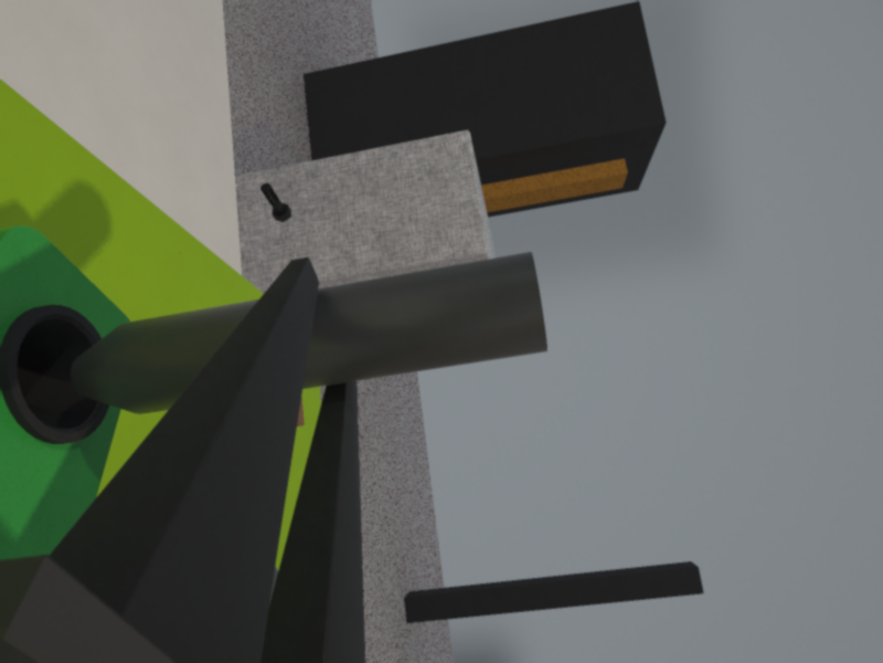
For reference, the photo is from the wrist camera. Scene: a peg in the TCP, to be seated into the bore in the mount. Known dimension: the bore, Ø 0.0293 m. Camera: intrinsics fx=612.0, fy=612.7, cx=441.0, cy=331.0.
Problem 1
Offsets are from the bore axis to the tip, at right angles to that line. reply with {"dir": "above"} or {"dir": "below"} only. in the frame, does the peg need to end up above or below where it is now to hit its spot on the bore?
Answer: {"dir": "above"}
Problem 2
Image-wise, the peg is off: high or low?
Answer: Low
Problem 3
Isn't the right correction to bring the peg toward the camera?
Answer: No
